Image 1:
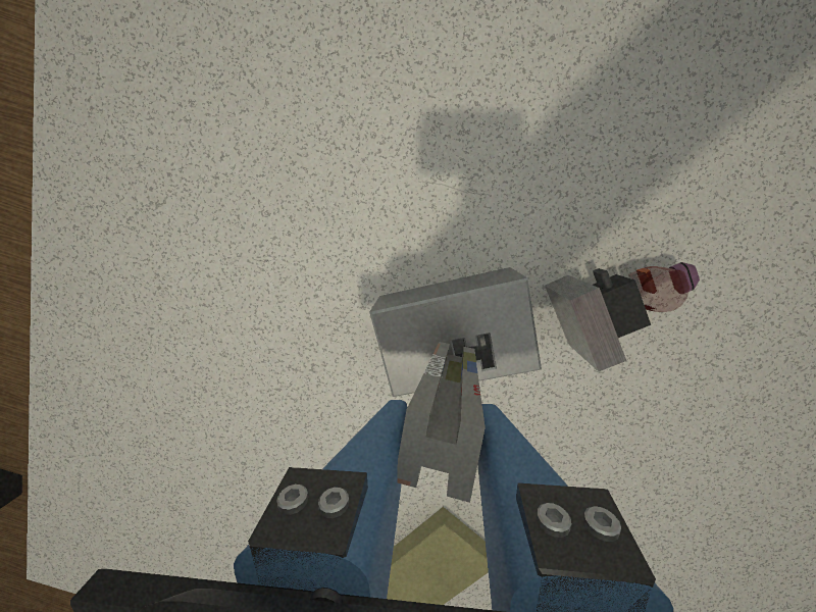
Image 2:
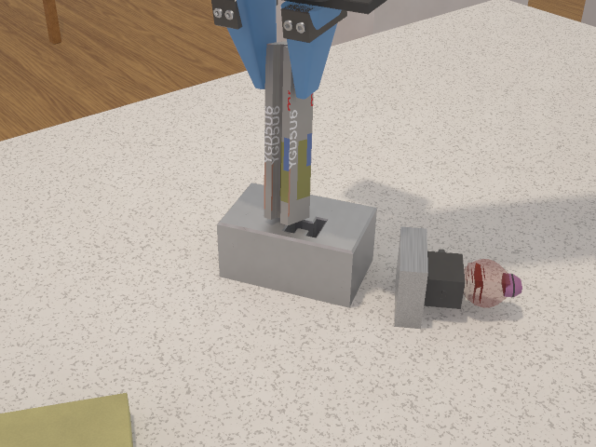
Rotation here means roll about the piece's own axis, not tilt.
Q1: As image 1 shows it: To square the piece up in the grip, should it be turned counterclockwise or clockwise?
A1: Counterclockwise

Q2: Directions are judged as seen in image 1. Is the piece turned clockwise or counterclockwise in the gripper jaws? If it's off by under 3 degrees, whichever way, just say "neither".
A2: Clockwise

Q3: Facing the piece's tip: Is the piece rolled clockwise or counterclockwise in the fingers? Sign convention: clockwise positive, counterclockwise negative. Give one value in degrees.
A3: -9

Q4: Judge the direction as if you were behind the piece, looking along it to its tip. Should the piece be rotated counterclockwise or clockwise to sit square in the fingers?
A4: Counterclockwise
